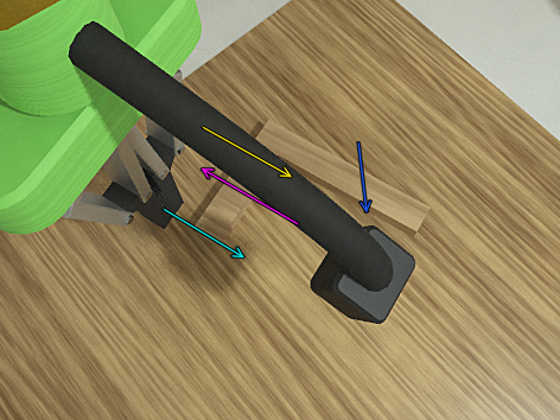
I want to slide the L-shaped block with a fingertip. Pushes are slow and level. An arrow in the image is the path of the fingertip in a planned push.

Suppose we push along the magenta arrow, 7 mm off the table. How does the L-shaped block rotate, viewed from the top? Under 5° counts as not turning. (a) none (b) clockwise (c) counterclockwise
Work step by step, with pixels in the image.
The push goes from [297, 223] to [202, 169].
In the image, it goes mostly left.
The center of mass is at [302, 183].
The push's line passes below the center of mass.
Pushing left, below the center of mass, turns it clockwise.
Answer: b
